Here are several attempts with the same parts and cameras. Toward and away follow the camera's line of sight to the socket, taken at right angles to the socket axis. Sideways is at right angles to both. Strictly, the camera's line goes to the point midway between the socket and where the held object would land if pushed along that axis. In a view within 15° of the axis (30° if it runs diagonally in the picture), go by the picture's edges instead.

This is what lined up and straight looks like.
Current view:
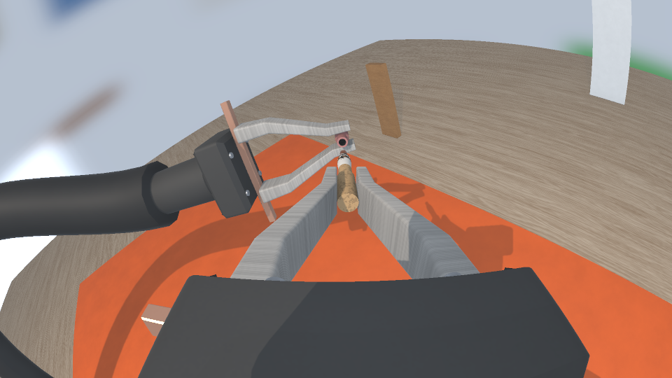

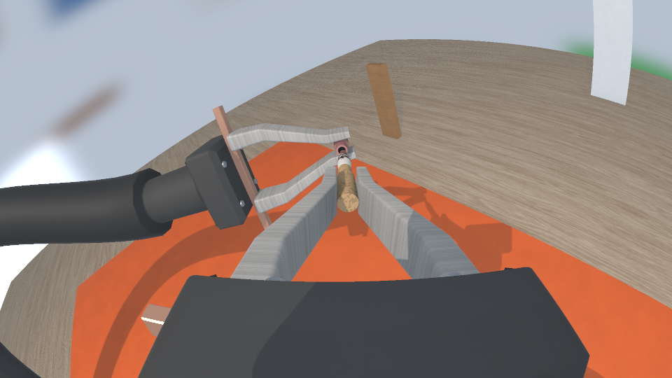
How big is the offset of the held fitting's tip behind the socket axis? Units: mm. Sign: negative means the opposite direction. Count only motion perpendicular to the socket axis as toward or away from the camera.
-1.7
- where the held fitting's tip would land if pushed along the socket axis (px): (342, 148)
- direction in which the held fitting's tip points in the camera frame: [0.00, -0.44, 0.90]

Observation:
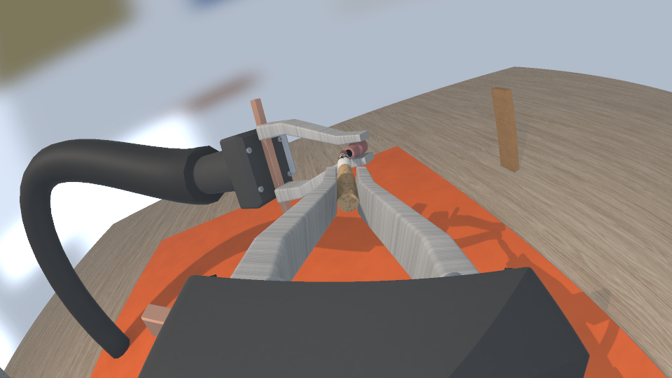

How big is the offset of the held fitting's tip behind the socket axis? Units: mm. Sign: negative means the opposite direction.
+1.7
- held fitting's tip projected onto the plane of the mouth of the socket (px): (345, 152)
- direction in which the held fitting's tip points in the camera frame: [0.00, -0.44, 0.90]

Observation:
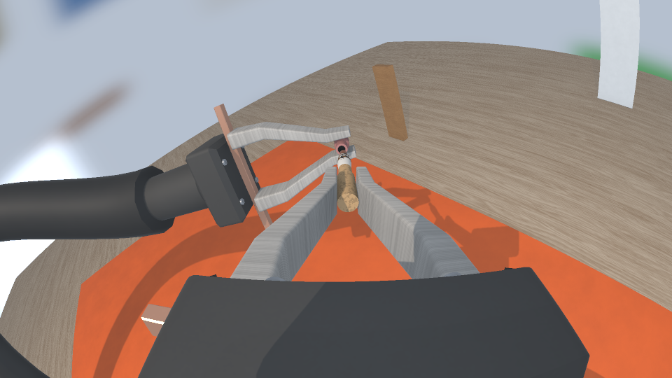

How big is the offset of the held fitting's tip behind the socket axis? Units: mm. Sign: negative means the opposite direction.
-0.7
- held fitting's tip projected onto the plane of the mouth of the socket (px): (343, 148)
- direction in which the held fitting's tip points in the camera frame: [0.00, -0.44, 0.90]

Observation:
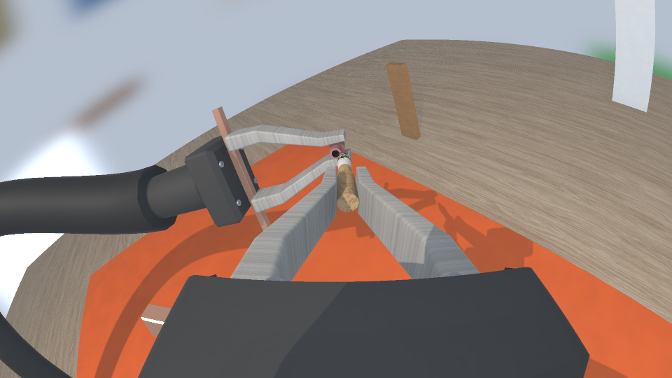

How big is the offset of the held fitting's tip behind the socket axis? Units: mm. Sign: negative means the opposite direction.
-4.6
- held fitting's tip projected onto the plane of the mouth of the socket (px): (344, 148)
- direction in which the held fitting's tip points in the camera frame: [0.00, -0.44, 0.90]

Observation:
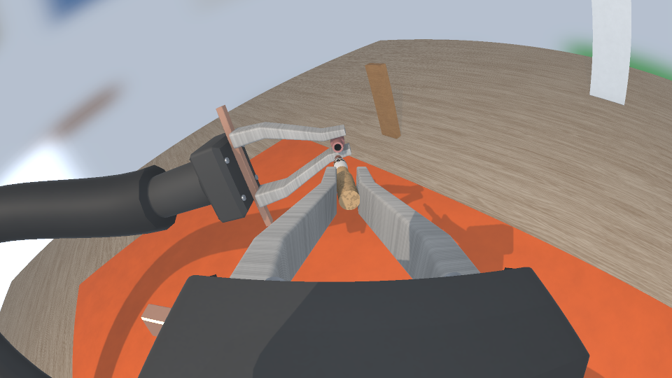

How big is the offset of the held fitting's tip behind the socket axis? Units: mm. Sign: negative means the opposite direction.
0.0
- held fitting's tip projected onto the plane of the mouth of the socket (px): (337, 147)
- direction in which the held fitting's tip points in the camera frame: [-0.06, -0.37, 0.93]

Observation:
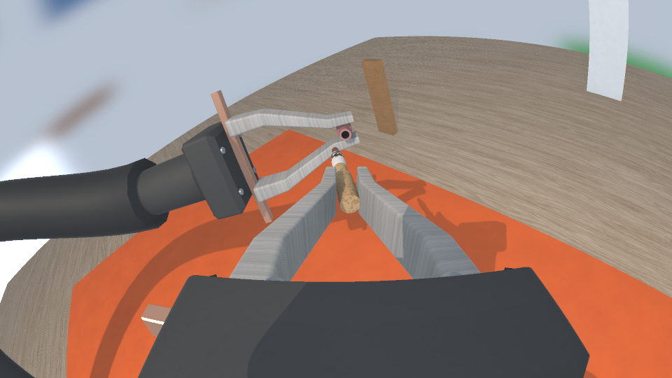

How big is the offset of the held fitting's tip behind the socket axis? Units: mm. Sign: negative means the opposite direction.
+7.4
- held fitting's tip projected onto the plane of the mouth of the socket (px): (334, 146)
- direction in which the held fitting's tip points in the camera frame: [-0.09, -0.47, 0.88]

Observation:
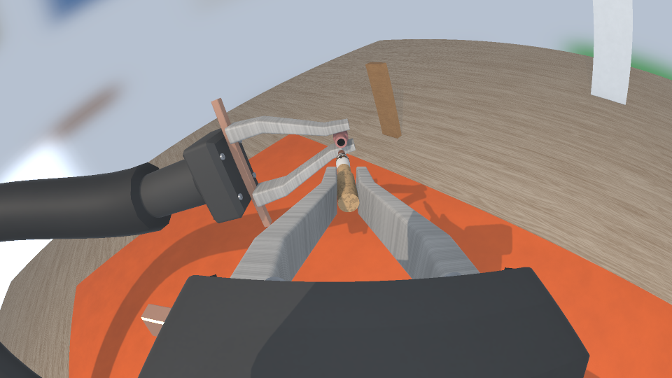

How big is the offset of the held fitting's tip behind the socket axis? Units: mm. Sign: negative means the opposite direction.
+4.1
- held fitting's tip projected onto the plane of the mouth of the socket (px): (341, 148)
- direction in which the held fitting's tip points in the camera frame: [-0.02, -0.44, 0.90]
